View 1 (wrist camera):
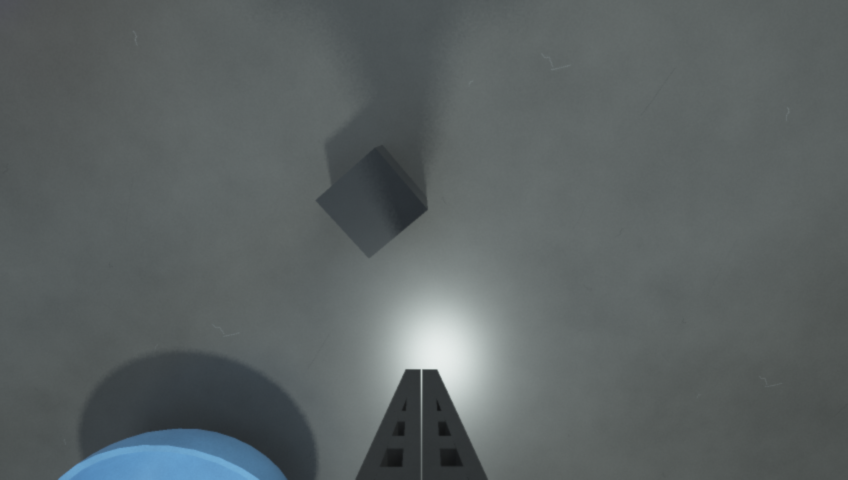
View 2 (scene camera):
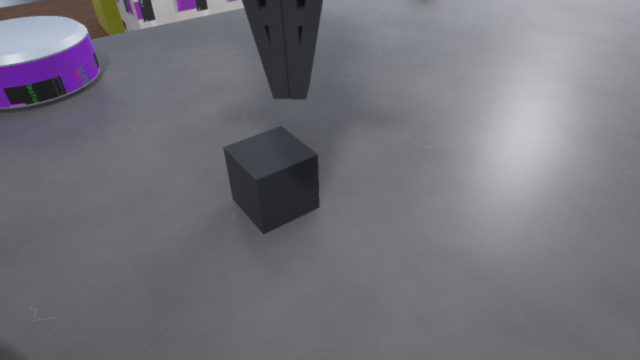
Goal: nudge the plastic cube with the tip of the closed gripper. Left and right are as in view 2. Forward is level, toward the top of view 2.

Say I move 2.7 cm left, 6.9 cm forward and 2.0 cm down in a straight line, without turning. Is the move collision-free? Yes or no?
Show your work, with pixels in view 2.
Path of the gripper's tip: [292, 90] to [240, 61]
Height above the table: 7.7 cm to 5.6 cm
Nothing is in the way.
Answer: Yes
